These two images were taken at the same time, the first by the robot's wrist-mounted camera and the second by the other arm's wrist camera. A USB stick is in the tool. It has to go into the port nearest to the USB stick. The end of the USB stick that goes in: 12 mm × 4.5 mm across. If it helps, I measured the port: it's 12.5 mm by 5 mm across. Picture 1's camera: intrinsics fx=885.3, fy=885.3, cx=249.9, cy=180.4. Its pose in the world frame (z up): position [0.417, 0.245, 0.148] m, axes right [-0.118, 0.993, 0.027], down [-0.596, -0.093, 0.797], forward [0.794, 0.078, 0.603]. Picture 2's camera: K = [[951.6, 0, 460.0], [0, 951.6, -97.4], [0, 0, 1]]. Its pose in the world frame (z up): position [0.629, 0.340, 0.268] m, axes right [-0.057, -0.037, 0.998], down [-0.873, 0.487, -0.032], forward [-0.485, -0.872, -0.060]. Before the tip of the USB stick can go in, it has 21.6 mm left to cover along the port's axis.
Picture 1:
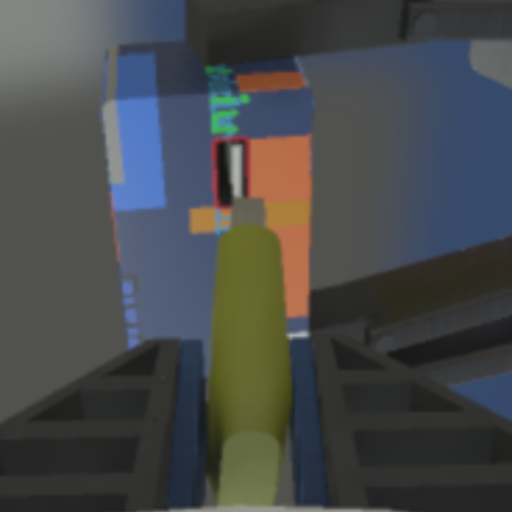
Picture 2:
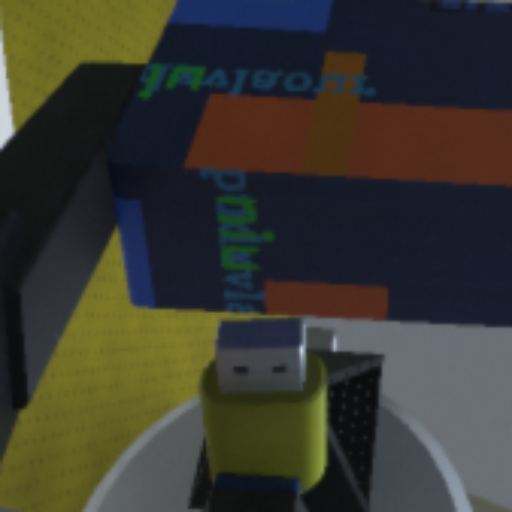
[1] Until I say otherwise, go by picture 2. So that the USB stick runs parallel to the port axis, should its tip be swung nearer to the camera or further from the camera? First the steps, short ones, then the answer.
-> Tip at [259, 332]
30 mm back along its center line: [266, 437]
If it were straight, that would be at [267, 457]
The difference has a component of 19.4 px further from the camera
At about 6.2 px/mm, that's 19.4 / 6.2 = 3.1 mm
Its rear end leans asin(3.1 / 30) = 6° that way, so its tip points nearer to the camera
So: Further

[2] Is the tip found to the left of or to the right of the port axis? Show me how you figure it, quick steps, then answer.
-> Tip at [259, 332], port at [272, 225]
Gap along the axis ≈ 21.6 mm
Pushed straight in, it lands at [253, 224]
Its miss has a component of 19.6 px to the left
Scale that way ≈ 7.95 px/mm
Offset = 19.6 / 7.95 = 2.5 mm
So: Left

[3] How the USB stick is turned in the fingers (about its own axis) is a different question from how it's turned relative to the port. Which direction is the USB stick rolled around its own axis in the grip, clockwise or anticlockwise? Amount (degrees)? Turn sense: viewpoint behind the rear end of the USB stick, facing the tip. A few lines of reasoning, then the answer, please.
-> Across its tip, its midline runs from [216, 333] to [303, 331]
Square in the fingers, that would run from [217, 329] to [302, 335]
So it's rolled about 6° clockwise
So: Clockwise, 6°
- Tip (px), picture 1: [245, 232]
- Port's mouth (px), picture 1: [231, 174]
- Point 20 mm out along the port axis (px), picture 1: [244, 241]
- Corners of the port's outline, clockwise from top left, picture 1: [215, 141], [246, 139], [247, 205], [218, 207]
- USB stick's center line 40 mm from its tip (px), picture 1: [248, 440]
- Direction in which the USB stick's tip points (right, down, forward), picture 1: [-0.01, -0.48, 0.88]
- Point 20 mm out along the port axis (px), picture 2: [277, 326]
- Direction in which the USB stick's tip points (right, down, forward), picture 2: [0.08, -0.81, -0.57]
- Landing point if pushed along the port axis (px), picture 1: [230, 160]
